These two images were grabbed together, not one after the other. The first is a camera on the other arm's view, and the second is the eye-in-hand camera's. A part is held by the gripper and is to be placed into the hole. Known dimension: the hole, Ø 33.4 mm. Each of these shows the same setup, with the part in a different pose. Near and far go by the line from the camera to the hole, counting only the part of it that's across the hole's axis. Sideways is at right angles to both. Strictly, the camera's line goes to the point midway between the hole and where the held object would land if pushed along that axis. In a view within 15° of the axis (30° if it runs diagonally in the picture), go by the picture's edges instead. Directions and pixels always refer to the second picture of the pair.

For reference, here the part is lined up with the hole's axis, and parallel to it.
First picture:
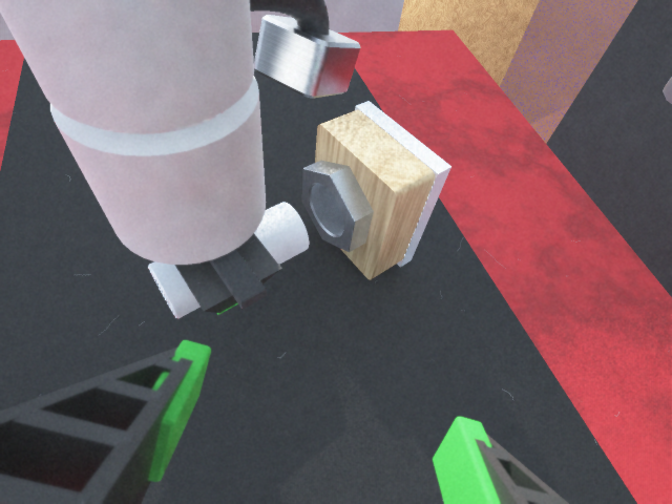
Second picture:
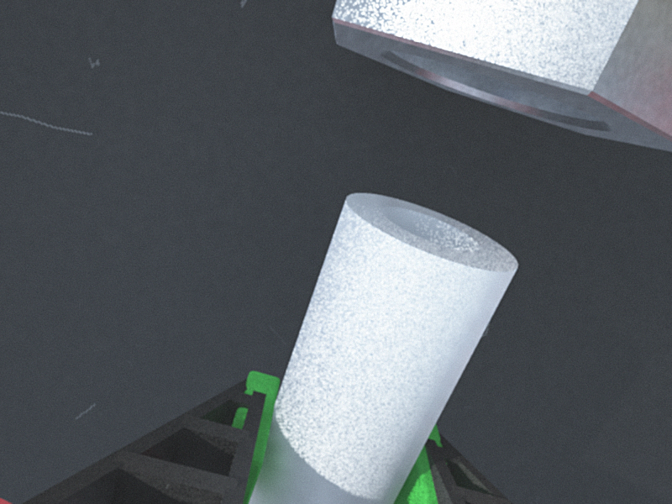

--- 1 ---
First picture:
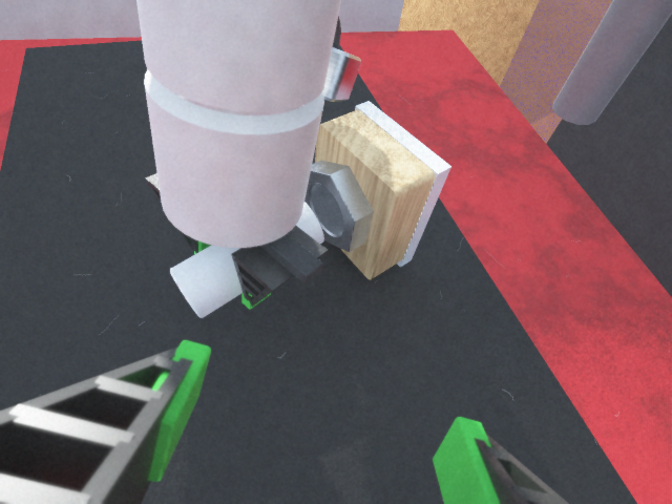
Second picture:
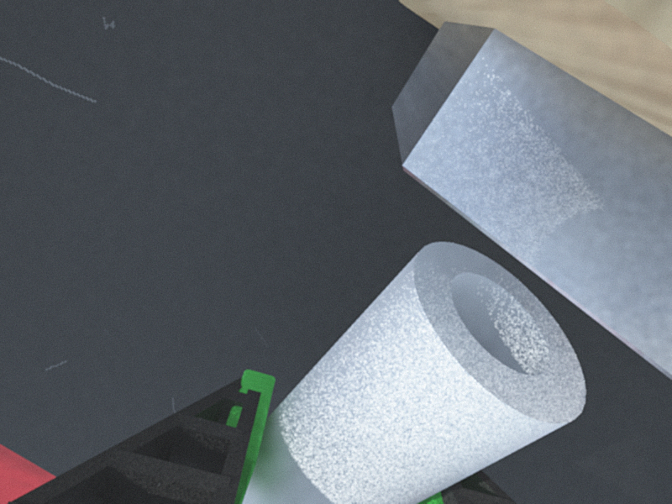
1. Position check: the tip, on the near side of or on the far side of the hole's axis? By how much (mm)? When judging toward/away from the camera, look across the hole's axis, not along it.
1.0 mm to the near side
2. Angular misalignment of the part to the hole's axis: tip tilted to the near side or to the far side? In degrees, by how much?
7° to the near side
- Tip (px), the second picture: [500, 319]
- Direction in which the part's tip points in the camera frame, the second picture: [0.48, -0.66, -0.58]
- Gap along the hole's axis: 14.2 mm

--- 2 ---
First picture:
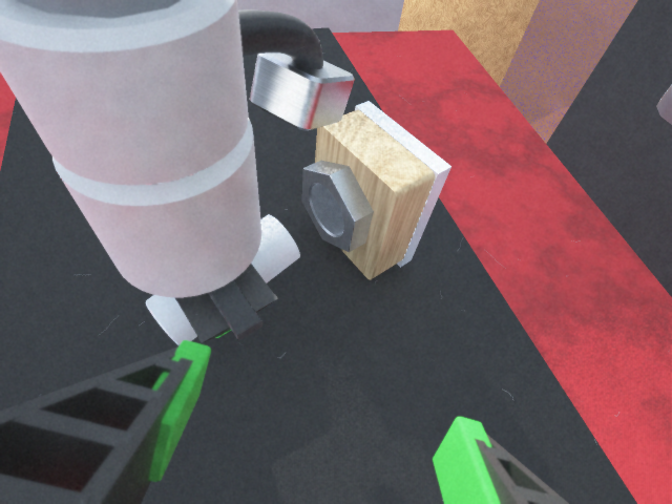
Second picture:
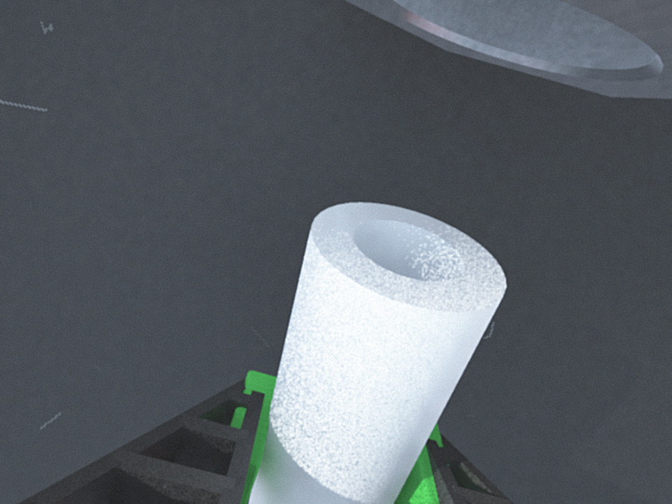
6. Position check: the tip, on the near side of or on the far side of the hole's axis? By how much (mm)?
3.5 mm to the far side
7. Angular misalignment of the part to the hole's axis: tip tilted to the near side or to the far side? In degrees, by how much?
10° to the near side
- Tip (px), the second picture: [408, 247]
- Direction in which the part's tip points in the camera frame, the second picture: [0.22, -0.84, -0.49]
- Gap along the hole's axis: 30.6 mm

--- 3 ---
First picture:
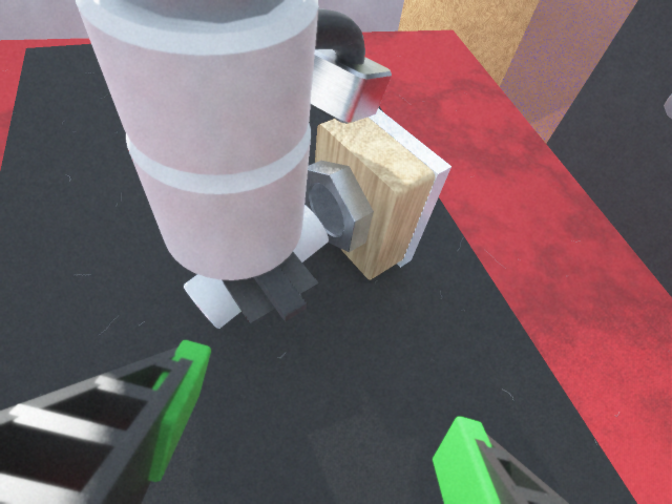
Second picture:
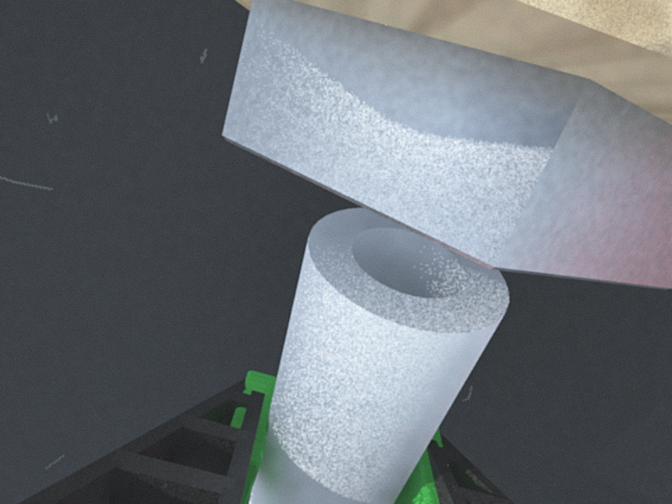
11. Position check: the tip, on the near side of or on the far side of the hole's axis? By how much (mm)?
2.5 mm to the far side
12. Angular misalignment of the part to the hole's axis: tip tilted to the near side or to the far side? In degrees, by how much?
13° to the near side
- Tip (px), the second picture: [408, 259]
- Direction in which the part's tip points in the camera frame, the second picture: [0.22, -0.81, -0.54]
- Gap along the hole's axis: 11.2 mm
